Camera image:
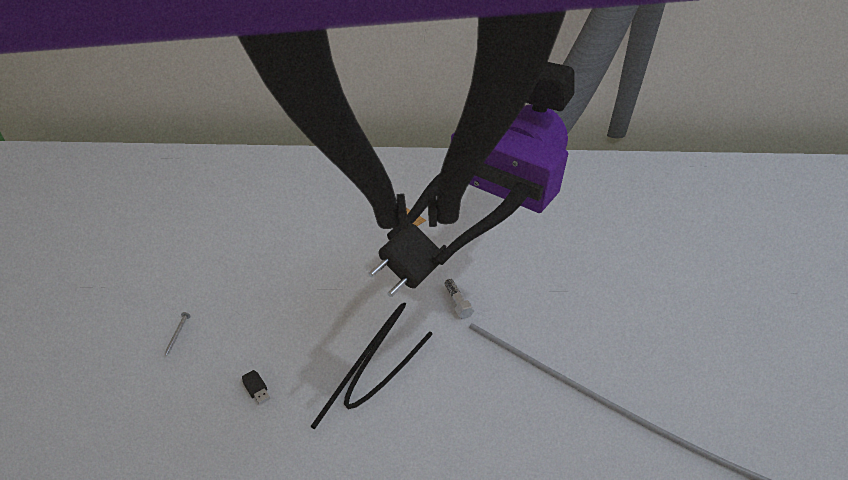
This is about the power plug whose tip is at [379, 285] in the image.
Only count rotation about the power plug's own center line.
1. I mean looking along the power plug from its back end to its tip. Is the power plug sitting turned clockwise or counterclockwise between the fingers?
Counterclockwise
